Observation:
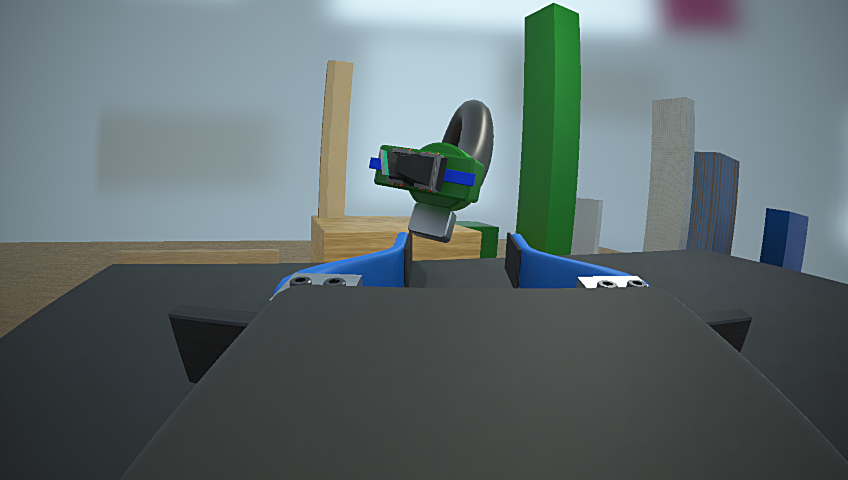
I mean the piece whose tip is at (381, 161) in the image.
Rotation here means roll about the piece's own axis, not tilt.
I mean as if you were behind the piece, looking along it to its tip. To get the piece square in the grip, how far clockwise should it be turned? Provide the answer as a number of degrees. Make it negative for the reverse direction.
-17.7

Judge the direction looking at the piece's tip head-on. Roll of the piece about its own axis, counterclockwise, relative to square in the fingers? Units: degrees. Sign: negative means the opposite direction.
17.7

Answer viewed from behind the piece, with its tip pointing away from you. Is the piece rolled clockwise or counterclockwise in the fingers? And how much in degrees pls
clockwise, 17.7 deg

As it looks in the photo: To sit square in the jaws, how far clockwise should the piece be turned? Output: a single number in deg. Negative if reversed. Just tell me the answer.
17.7
